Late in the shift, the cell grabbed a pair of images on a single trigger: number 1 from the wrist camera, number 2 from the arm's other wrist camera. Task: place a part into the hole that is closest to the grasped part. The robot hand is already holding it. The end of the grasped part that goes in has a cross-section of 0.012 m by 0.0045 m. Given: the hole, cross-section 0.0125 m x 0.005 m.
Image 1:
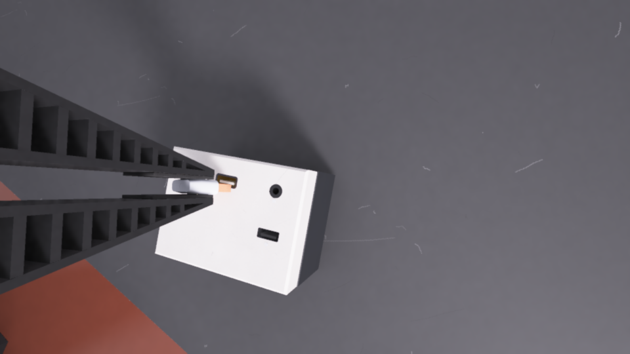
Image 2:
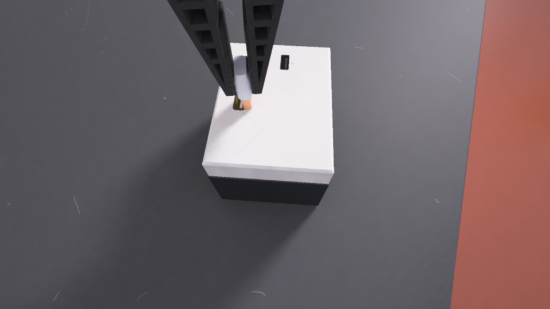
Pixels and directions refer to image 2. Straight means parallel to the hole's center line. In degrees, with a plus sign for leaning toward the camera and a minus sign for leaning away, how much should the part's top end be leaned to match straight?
-5°

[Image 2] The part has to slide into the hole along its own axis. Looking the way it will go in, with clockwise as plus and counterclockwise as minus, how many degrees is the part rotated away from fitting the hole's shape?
-9°

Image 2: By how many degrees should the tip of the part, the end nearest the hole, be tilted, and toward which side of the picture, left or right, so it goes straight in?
2° to the left

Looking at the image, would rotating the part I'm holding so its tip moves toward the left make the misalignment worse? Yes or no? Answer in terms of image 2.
No

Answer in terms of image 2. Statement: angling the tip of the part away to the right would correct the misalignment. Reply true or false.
false

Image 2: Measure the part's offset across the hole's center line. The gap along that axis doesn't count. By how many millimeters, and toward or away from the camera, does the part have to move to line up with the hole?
2 mm away from the camera.

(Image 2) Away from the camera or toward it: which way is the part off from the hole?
toward

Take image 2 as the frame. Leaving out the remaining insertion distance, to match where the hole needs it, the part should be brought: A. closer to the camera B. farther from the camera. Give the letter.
B

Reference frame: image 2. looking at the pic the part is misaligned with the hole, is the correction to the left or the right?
to the left

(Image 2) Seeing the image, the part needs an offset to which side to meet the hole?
The left

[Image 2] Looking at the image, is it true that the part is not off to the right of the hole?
No
